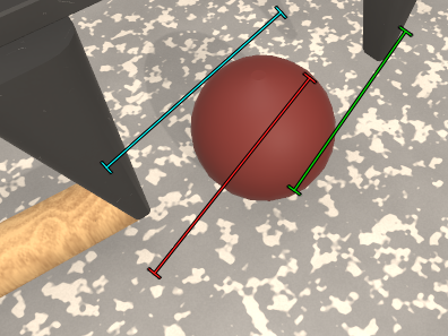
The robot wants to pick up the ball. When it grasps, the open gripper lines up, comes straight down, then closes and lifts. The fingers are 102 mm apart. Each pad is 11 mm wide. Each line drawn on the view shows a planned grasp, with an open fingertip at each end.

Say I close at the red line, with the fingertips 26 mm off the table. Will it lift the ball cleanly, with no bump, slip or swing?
Yes.
